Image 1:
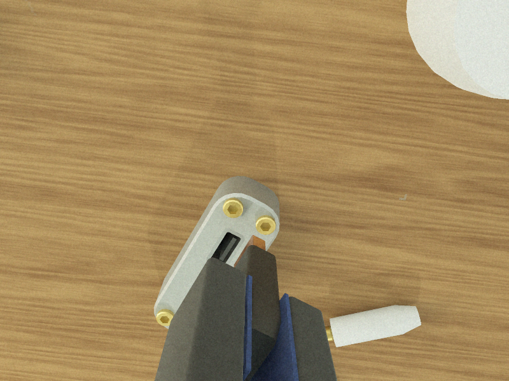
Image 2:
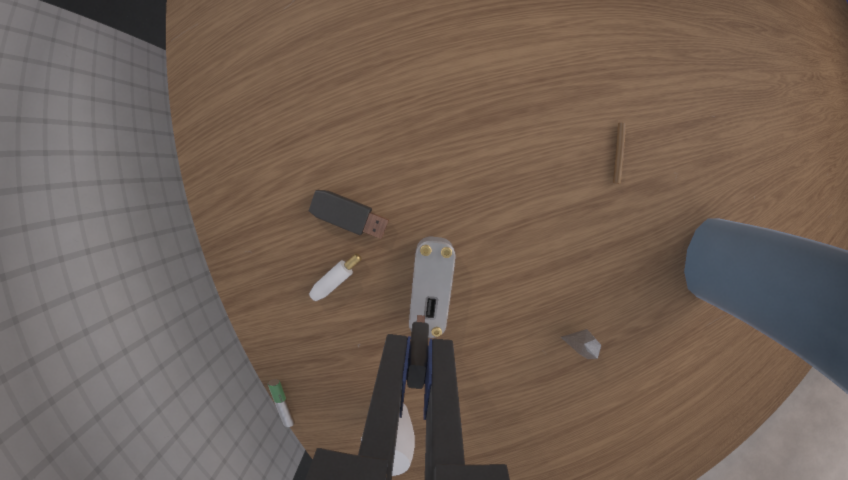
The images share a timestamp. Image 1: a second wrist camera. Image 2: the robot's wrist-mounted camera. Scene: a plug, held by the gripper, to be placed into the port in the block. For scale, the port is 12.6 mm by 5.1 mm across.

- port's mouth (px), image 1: (225, 249)
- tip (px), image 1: (249, 253)
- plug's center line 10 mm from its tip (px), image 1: (249, 269)
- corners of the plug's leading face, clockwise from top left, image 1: (252, 234), (265, 240), (246, 271), (233, 264)
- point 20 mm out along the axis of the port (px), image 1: (218, 285)
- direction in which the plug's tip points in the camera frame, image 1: [0.00, -0.34, 0.94]
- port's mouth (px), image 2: (430, 308)
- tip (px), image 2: (420, 323)
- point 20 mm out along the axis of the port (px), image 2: (431, 322)
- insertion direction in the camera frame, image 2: [0.01, -0.16, 0.99]
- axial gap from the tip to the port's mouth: 8 mm
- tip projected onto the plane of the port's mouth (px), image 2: (420, 318)
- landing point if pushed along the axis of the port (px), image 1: (250, 240)
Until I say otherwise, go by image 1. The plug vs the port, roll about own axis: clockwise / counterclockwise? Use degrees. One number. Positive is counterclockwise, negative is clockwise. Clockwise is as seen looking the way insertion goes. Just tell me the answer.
0.0
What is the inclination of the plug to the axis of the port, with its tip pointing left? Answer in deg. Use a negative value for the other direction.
1.9
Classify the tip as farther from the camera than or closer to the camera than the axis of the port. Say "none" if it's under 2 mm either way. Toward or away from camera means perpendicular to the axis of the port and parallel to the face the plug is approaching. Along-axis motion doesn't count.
closer
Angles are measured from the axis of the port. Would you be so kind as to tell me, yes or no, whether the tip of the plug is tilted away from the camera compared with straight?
Yes
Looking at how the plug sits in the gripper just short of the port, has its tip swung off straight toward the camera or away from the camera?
Its tip has swung 4.4° away from the camera.
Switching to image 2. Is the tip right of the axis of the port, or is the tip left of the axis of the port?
left
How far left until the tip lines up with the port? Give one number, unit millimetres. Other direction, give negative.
-6
